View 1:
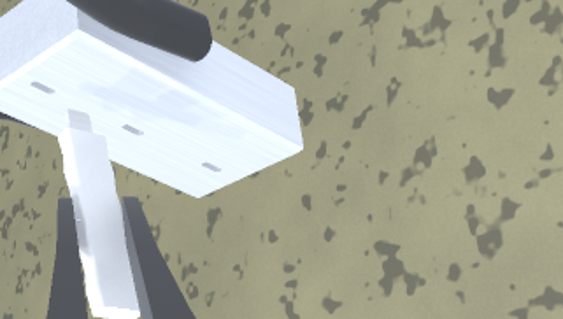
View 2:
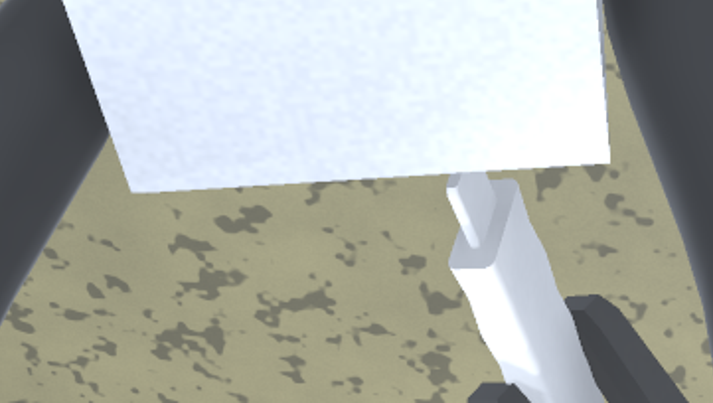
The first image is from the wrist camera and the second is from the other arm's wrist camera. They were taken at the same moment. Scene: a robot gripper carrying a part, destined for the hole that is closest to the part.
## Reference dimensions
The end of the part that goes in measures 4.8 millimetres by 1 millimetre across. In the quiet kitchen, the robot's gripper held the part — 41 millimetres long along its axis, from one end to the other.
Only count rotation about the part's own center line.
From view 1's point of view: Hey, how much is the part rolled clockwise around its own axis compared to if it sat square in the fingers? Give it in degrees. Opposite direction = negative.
+27.5

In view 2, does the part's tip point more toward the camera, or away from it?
Toward

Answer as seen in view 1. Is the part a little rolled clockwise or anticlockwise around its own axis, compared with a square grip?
Clockwise

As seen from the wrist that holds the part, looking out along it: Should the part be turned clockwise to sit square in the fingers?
No

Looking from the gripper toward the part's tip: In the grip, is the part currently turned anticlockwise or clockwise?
Clockwise
